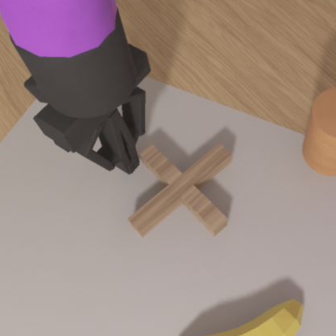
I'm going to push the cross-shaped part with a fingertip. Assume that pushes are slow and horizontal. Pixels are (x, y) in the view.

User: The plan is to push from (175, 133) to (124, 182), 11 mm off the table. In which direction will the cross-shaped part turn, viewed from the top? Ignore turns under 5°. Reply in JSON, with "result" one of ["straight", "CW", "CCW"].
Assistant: {"result": "CCW"}
